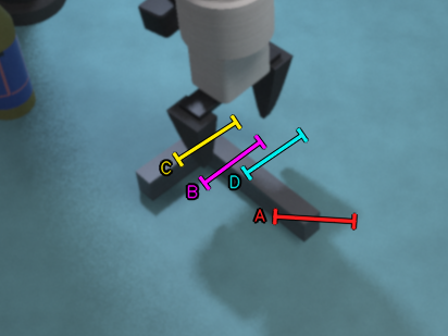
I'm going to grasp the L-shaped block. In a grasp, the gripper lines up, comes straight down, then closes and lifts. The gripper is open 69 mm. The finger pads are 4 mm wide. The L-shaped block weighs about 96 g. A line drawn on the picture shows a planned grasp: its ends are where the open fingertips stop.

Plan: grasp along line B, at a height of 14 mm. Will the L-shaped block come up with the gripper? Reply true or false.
true
